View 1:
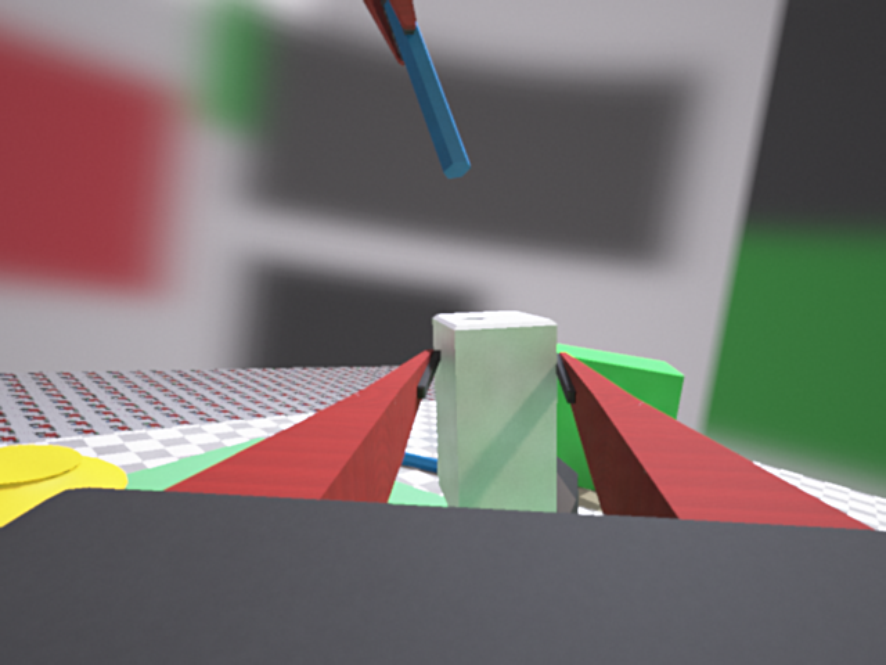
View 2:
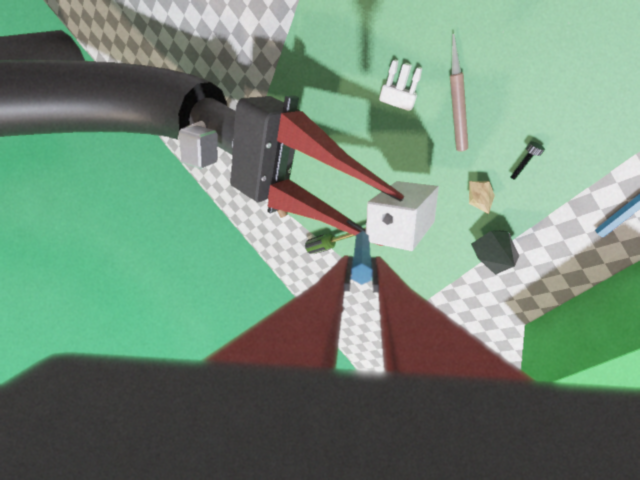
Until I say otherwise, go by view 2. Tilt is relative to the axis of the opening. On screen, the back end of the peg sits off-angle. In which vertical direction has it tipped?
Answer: Up

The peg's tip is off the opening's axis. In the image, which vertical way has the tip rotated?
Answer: Down

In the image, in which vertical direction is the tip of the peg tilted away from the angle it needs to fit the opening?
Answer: Down

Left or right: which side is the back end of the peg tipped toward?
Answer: Right

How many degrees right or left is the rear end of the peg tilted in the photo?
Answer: 23° right.

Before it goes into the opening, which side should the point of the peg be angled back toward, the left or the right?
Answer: It should be angled back toward the right.

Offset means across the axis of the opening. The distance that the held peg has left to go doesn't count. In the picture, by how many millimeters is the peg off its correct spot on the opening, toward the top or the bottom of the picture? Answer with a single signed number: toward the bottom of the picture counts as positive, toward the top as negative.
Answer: -4 mm

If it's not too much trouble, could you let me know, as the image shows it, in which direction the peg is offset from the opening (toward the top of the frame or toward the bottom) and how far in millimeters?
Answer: Toward the top of the frame, 4 mm

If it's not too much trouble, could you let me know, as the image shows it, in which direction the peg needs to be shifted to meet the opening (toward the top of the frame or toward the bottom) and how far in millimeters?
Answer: Toward the bottom of the frame, 4 mm

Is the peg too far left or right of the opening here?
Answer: right

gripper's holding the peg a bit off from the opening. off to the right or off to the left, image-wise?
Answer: to the right

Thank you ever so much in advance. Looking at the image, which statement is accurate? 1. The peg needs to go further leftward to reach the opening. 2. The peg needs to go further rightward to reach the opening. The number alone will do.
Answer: 1
